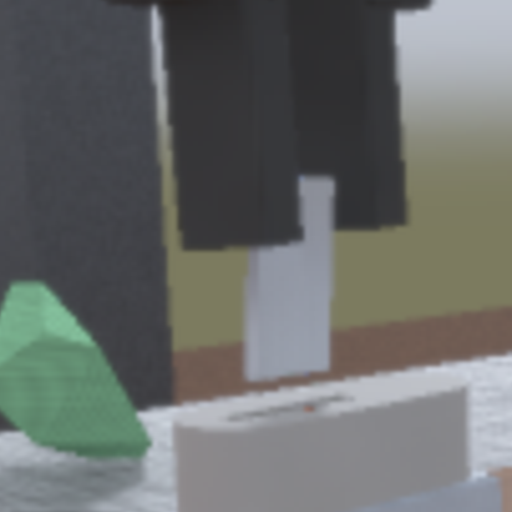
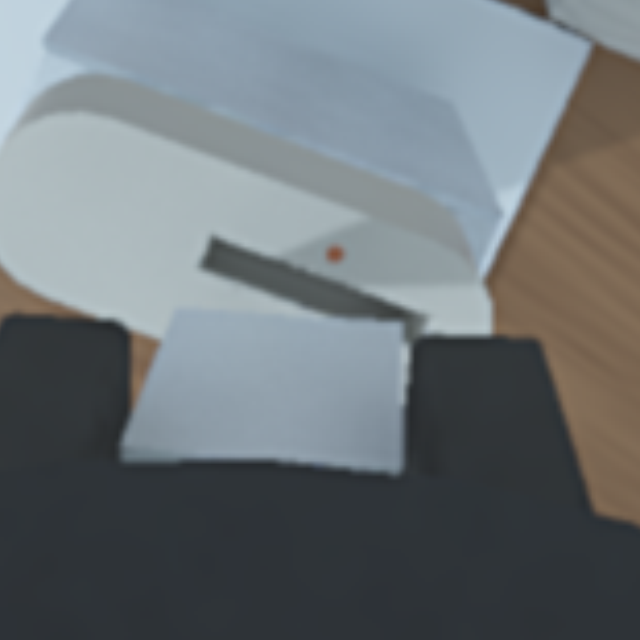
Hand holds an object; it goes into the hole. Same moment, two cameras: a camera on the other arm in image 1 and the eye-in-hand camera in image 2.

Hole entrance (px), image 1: (288, 407)
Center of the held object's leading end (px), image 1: (288, 374)
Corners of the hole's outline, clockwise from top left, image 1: (218, 418), (339, 394), (355, 397), (234, 421)
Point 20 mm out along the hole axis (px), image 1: (283, 284)
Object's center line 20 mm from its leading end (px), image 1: (291, 251)
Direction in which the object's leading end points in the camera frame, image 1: [-0.04, 0.98, 0.20]
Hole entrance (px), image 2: (316, 293)
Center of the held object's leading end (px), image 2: (288, 323)
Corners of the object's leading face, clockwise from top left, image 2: (176, 305), (402, 322), (400, 340), (175, 323)
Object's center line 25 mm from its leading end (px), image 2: (266, 432)
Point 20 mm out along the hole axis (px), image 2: (322, 377)
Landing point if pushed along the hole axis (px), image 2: (287, 305)
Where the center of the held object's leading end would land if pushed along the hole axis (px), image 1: (290, 403)
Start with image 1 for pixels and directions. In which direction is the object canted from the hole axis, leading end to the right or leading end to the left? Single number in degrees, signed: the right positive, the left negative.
-3.7
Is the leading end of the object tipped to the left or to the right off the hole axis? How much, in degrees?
Left, 3.7°
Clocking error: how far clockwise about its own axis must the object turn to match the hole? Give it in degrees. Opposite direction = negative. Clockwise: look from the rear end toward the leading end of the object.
19.5
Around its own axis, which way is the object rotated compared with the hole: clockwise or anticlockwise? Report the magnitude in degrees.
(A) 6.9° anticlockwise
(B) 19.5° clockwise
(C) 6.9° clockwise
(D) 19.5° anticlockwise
D
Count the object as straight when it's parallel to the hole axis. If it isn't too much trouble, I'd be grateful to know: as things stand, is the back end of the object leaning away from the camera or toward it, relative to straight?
Away
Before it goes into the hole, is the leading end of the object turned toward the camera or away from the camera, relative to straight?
toward
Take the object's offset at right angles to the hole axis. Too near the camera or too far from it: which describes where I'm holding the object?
Too far from it.
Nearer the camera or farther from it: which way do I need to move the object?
Nearer the camera.
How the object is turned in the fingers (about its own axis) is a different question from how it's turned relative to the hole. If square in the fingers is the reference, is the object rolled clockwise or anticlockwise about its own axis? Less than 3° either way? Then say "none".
none
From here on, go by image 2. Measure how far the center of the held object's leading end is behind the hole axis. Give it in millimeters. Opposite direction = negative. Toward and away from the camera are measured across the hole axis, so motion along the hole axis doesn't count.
1.2
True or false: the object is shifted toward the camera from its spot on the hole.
False
